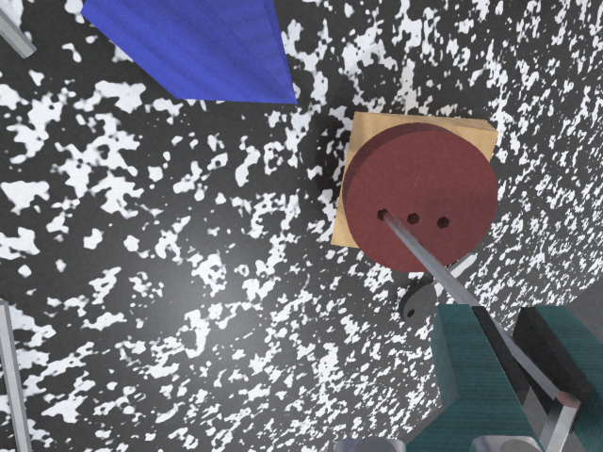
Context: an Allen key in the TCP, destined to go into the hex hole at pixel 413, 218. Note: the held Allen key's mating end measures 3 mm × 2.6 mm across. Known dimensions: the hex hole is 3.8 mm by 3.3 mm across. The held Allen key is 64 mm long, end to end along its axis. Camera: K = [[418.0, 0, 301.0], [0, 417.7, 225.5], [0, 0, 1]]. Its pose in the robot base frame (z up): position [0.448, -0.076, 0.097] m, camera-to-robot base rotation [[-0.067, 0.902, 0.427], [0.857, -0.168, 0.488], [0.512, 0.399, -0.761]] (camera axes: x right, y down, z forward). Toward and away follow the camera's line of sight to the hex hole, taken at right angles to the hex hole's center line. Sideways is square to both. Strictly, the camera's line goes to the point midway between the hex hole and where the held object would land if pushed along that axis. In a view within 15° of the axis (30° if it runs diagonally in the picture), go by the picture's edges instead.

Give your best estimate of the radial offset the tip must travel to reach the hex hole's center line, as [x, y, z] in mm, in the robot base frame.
[3.0, 7.5, 4.8]
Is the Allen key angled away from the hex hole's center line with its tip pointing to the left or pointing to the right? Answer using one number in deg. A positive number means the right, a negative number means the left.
-9
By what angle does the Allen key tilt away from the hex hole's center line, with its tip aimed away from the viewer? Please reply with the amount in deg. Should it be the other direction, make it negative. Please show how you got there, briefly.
If it were straight, the Allen key would be seen about 24° from end-on
It's seen about 33° from end-on
Its back end leans 33 - 24 = 9° away from the viewer, so its tip points toward the viewer
Answer: -9
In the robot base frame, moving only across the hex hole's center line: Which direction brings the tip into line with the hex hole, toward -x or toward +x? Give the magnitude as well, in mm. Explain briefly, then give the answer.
Move to the right ≈ 5.6 mm, along [-0.58, 0.71, 0.41]
Move away from the viewer ≈ 7.6 mm, along [0.81, 0.47, 0.33]
x: 5.6 × -0.58 + 7.6 × 0.81 = 2.9 mm
Answer: 2.9 mm +x
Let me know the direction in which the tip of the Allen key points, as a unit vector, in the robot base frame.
[0.01, 0.34, -0.94]
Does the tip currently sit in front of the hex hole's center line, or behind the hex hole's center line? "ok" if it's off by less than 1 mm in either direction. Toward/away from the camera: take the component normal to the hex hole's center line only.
in front
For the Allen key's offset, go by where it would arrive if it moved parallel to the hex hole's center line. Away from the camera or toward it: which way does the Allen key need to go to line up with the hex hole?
away
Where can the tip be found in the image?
(388, 216)
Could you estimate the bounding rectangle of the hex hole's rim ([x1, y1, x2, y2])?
[407, 213, 419, 224]
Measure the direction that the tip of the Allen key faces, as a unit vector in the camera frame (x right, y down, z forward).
[-0.19, -0.42, 0.89]
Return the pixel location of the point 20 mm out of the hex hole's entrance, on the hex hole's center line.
(432, 249)
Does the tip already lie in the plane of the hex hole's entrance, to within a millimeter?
no
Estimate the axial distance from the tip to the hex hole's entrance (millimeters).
7.3
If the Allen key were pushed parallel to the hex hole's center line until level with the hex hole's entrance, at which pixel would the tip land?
(383, 207)
